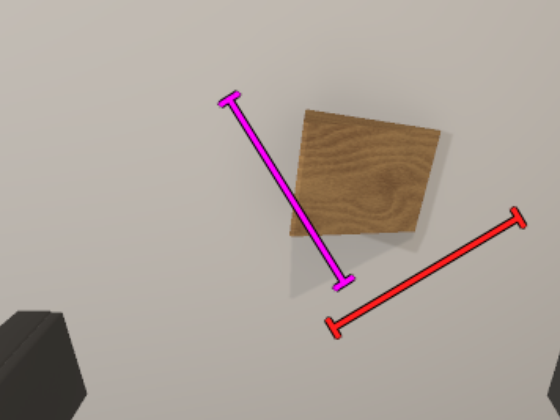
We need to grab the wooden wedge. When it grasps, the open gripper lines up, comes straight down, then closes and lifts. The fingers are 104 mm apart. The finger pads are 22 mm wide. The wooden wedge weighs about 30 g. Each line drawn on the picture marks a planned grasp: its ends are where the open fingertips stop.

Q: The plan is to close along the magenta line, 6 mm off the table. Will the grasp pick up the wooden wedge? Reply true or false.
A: false
